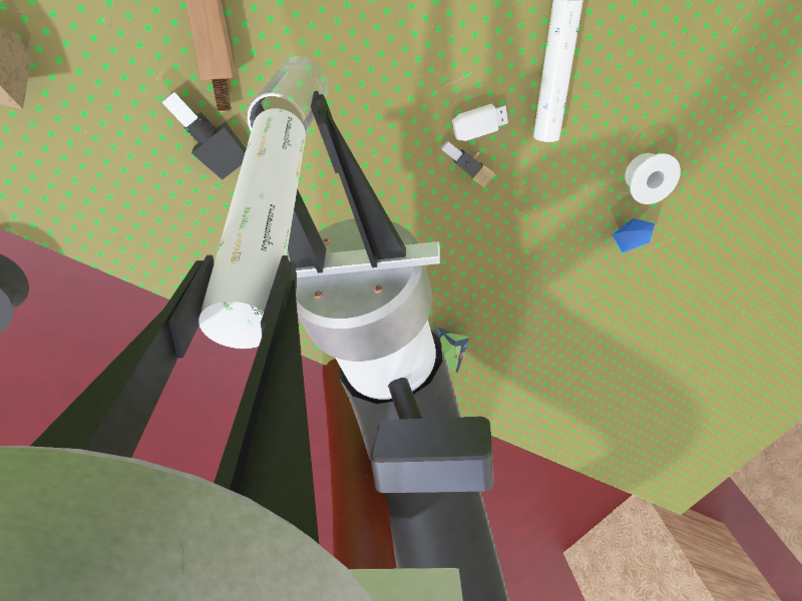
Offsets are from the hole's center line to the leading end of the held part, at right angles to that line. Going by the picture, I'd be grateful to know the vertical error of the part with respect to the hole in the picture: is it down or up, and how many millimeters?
Down, 0.7 mm

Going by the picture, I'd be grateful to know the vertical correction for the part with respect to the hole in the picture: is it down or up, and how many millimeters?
Up, 0.7 mm

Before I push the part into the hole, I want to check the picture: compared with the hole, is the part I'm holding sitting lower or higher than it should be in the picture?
lower

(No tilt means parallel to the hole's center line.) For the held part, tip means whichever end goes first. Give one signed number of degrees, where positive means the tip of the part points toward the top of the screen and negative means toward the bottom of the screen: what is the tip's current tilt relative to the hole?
9

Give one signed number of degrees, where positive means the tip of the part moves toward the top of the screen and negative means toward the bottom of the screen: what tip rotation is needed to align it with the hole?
-9

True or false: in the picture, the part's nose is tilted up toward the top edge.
True

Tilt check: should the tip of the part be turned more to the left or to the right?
right

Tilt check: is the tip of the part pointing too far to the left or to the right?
left

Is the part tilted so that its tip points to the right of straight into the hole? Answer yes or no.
no

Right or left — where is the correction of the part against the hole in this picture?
Left

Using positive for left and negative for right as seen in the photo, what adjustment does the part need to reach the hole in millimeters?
+2.9 mm
